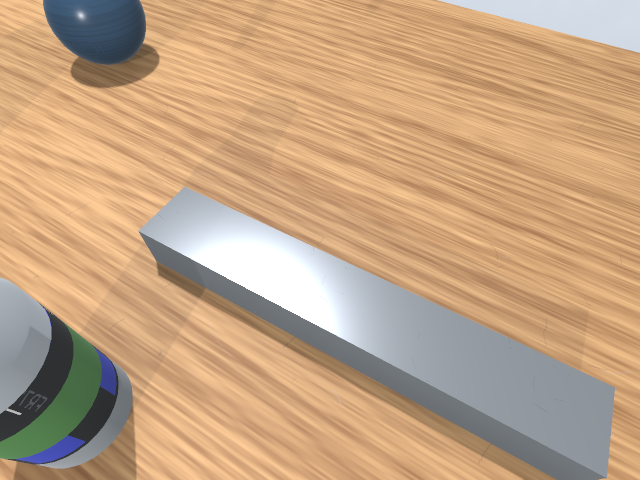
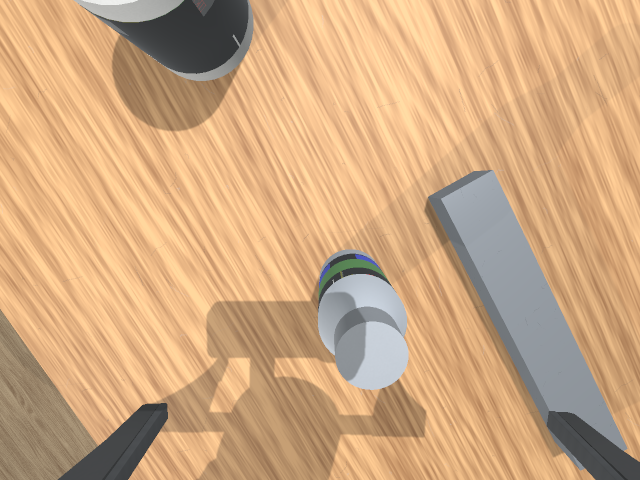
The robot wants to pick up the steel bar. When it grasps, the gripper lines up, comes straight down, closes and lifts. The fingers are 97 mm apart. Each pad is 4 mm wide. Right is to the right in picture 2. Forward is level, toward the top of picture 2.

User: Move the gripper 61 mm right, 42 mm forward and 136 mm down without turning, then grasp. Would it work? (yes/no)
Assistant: no

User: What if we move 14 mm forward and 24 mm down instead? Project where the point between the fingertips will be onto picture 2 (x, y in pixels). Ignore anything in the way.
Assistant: (350, 324)

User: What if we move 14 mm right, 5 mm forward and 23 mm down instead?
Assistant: (394, 353)
